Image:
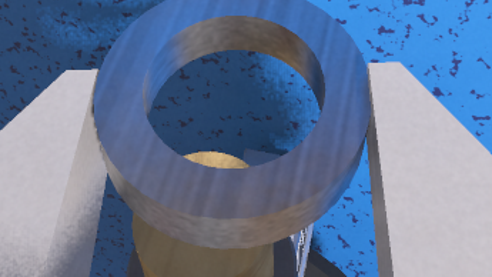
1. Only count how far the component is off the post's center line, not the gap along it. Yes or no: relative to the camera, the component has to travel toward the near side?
Yes
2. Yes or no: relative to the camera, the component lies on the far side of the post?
Yes
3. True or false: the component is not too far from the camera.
False
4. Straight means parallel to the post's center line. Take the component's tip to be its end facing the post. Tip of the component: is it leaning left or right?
Left.
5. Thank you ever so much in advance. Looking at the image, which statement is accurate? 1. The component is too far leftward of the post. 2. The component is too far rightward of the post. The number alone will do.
2
